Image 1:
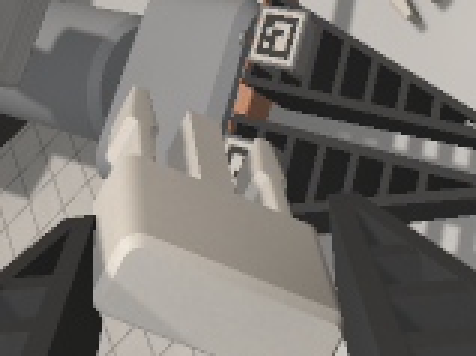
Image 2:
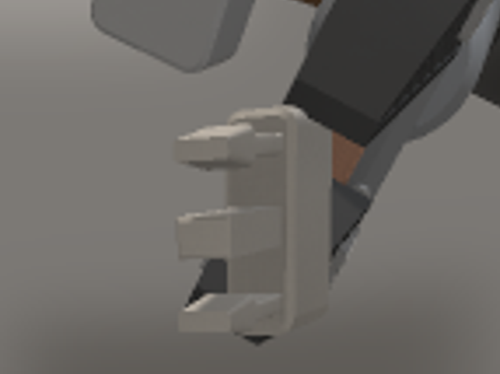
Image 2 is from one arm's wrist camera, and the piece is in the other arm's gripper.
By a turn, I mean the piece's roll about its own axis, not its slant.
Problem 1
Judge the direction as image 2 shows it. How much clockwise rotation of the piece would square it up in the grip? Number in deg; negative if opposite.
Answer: 32.1
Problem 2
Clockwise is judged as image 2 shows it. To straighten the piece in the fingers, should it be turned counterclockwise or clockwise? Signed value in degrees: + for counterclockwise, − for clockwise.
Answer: -32.1
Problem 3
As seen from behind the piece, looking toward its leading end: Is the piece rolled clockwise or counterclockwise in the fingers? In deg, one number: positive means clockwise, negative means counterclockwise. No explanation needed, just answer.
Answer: 32.1
